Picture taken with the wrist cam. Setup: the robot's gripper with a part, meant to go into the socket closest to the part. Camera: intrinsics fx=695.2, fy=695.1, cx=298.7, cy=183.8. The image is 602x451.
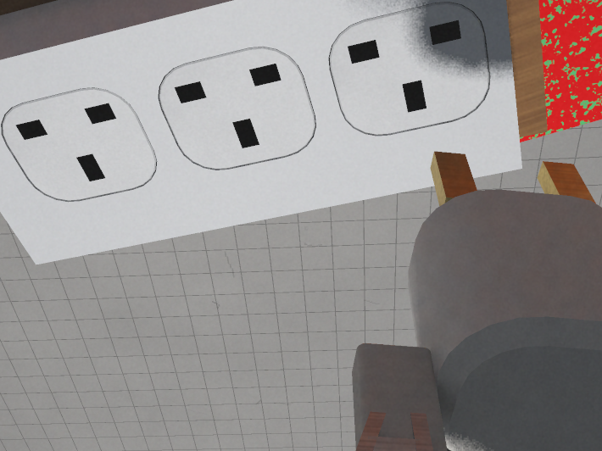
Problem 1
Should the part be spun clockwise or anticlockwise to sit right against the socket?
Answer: anticlockwise

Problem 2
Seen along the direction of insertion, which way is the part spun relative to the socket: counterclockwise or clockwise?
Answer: It's spun clockwise.

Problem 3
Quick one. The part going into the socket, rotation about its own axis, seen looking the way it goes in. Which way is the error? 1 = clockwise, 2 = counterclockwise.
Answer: 1

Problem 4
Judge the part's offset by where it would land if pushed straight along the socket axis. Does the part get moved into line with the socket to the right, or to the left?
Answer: left

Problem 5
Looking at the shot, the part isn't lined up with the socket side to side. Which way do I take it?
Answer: Left

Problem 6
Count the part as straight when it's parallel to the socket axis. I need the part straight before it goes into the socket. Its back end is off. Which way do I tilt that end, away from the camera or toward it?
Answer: Away from the camera.

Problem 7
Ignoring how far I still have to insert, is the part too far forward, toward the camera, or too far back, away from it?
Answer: It's too far back.
